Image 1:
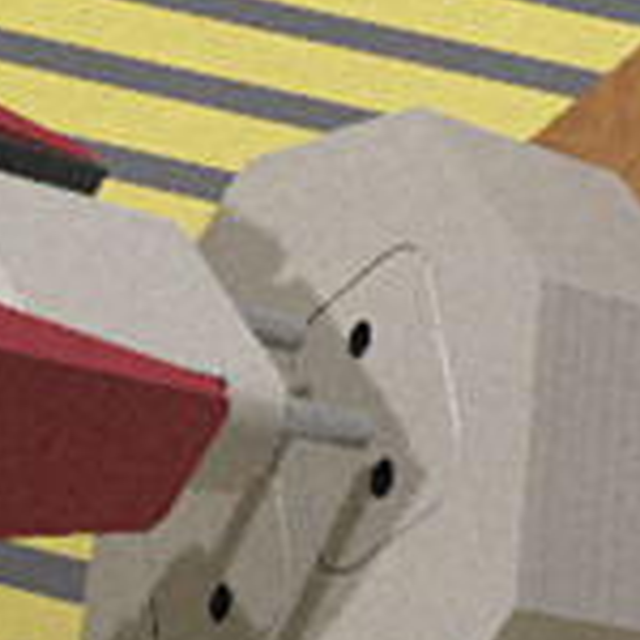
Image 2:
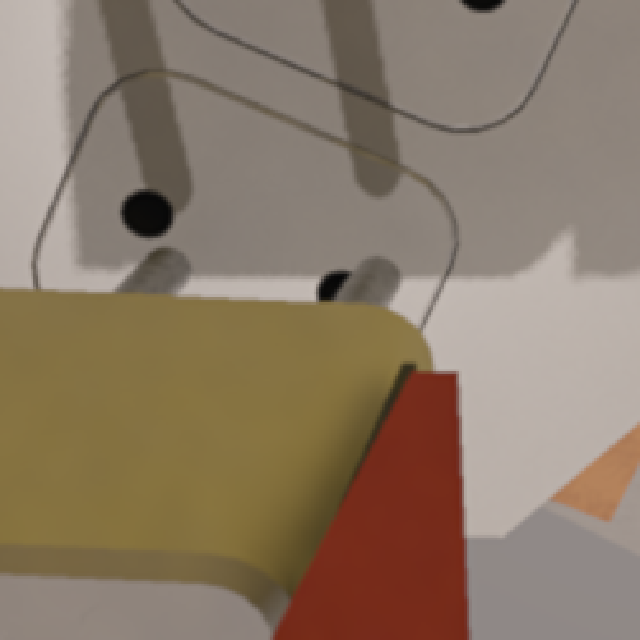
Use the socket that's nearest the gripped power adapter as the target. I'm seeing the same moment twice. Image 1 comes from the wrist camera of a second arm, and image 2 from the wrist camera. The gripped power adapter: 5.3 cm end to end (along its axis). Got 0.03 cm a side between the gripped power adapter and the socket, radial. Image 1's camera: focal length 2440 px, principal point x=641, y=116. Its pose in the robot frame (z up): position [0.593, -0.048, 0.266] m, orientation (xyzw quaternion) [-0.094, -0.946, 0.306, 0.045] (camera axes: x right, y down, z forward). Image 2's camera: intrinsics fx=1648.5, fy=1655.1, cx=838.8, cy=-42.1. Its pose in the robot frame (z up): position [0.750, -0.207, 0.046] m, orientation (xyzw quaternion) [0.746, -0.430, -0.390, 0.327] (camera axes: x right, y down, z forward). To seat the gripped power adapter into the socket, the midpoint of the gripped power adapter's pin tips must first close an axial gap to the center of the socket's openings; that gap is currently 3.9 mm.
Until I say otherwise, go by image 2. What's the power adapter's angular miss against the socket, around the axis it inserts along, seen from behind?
24 degrees counterclockwise

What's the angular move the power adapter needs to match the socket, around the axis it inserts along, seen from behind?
24 degrees clockwise

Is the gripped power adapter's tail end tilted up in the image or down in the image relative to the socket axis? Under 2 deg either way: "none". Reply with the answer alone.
none

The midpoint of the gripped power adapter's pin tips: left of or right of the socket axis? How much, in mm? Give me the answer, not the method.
3.7 mm right

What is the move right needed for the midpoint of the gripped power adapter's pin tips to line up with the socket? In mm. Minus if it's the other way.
-3.7
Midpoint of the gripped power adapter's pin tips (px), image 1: x=331, y=383
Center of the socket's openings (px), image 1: x=370, y=407
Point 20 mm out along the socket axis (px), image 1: x=230, y=373
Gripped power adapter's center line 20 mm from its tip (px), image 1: x=195, y=352
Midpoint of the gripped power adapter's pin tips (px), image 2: x=274, y=271
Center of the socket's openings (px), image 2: x=245, y=254
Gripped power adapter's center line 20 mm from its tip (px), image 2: x=187, y=384
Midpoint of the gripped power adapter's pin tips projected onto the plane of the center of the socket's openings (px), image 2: x=286, y=253
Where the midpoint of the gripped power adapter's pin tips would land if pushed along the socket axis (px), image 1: x=358, y=390
